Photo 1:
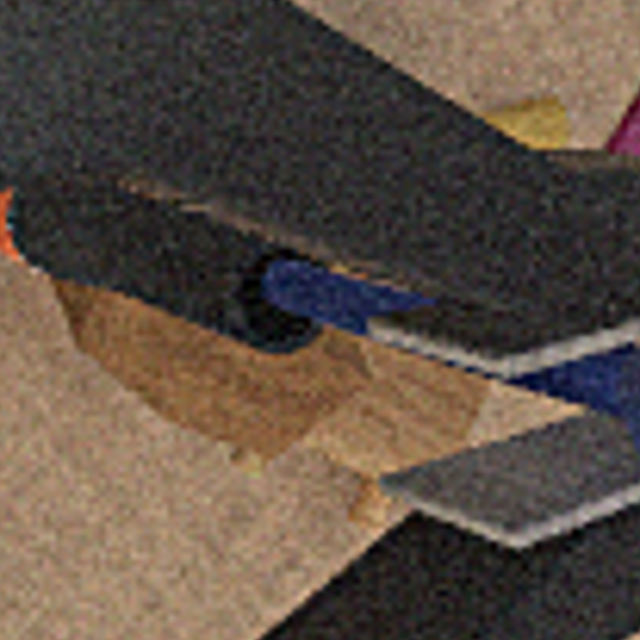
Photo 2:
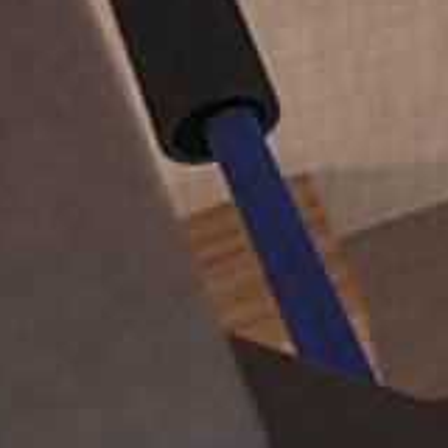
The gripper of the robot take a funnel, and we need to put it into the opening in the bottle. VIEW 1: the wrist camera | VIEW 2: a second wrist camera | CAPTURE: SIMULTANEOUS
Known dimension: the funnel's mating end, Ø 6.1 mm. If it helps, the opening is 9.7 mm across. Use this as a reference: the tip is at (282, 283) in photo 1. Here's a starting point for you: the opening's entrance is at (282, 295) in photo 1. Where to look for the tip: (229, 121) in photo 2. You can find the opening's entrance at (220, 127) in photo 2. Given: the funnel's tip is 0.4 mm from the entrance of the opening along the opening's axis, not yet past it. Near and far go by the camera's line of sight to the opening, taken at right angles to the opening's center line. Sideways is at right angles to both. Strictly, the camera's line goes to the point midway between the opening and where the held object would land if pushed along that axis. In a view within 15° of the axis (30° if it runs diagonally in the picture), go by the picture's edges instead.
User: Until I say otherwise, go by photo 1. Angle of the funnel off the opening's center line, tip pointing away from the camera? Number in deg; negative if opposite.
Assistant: -6
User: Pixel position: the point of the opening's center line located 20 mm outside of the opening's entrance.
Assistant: (388, 329)
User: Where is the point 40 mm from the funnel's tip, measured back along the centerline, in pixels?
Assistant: (561, 363)
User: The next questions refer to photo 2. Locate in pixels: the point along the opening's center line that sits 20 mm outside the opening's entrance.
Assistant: (286, 300)
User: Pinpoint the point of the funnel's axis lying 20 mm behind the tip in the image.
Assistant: (306, 299)
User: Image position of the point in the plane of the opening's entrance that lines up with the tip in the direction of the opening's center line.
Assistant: (227, 118)
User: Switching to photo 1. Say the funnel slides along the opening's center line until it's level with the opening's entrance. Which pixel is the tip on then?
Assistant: (281, 282)
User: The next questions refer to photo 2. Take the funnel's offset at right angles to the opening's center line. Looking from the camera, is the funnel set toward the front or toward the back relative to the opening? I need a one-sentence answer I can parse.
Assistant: It is set toward the front.
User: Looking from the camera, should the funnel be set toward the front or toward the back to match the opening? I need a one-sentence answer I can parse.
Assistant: It should be set toward the back.
